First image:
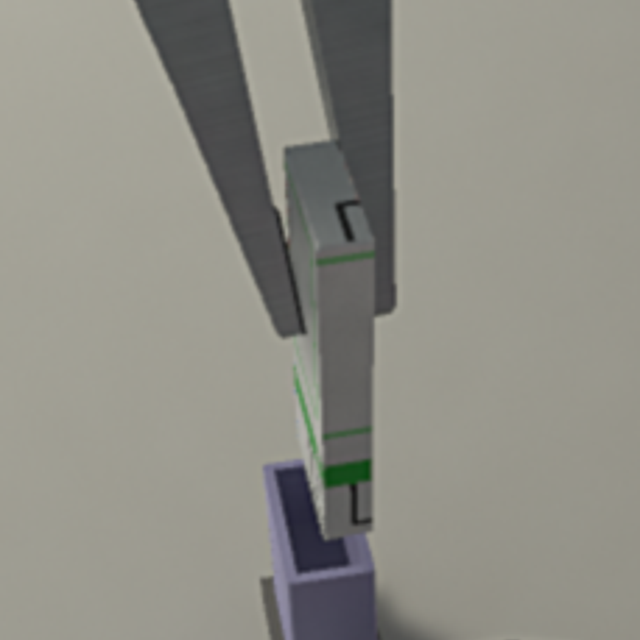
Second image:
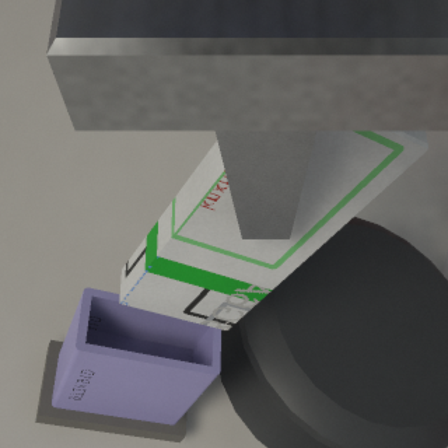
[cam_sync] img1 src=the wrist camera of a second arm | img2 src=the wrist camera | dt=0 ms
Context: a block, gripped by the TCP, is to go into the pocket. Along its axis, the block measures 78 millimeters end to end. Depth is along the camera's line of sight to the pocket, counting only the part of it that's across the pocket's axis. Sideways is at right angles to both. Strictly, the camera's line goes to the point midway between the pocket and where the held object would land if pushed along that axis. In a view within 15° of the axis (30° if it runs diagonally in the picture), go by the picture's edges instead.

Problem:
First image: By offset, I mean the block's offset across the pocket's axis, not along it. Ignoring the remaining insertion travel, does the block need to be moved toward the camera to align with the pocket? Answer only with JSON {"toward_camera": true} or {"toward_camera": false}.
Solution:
{"toward_camera": false}

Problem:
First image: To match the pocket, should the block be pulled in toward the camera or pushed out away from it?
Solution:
Pushed out

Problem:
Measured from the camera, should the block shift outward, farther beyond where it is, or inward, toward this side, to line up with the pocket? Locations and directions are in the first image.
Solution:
Outward

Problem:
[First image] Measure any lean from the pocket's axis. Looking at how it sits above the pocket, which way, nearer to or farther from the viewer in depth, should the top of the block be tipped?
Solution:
Away from the viewer

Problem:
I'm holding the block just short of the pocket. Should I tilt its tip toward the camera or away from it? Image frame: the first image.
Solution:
Toward the camera.

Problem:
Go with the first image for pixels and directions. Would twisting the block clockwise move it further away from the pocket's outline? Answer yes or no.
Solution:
No

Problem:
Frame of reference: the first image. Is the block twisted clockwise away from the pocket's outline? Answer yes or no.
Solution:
No

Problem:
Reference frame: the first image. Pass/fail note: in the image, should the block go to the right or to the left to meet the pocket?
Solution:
To the left

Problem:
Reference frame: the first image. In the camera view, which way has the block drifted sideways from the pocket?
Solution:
To the right

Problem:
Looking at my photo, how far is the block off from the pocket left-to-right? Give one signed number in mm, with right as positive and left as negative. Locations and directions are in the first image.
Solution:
+4.2 mm
